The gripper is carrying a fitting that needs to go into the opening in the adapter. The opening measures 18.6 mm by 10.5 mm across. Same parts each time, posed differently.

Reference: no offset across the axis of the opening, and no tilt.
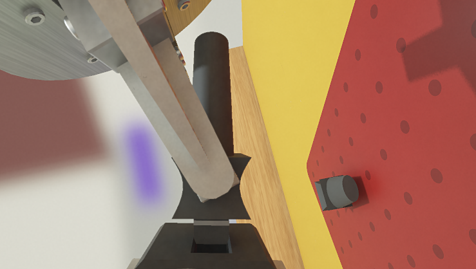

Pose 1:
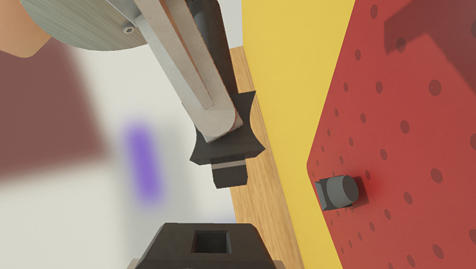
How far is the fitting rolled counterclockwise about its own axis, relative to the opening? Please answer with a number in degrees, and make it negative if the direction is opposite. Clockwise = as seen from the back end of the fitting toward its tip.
-2
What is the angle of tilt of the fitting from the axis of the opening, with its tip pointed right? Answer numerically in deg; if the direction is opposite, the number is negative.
8
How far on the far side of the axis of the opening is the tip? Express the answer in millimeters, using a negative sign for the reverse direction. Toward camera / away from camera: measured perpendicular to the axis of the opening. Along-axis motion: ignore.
2
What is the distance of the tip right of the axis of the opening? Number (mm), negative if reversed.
6
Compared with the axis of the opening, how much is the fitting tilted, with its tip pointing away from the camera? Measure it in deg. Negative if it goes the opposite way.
-8
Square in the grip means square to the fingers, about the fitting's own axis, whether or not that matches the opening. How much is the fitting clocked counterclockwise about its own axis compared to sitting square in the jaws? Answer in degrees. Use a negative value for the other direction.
10
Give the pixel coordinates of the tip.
(231, 186)

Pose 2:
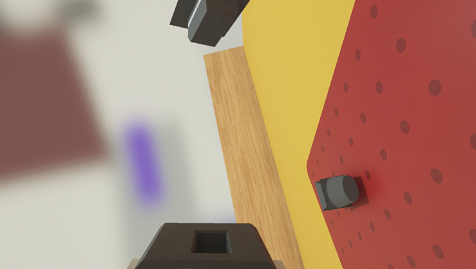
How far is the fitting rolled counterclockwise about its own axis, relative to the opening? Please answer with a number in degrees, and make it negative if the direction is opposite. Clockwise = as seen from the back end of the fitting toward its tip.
22
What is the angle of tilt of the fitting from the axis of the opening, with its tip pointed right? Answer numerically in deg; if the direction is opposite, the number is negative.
0
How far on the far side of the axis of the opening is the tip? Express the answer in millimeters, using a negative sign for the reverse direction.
2
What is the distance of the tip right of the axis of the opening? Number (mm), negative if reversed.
0
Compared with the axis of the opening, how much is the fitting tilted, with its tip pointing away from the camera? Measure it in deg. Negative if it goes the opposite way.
-13
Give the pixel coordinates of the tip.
(211, 31)

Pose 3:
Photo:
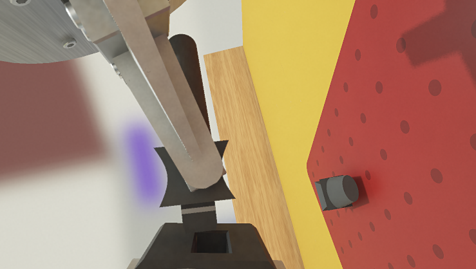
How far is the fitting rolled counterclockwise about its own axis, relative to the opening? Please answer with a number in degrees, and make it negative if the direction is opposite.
4
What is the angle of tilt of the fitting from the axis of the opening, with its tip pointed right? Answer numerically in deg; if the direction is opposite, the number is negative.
6
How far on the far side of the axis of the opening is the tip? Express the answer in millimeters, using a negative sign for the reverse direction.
1
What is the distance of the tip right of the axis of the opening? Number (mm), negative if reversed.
-4
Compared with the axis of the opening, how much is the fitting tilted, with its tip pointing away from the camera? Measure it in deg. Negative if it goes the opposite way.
-7
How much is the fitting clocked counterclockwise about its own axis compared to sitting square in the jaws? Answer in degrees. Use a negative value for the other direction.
-5
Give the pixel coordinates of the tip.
(200, 226)
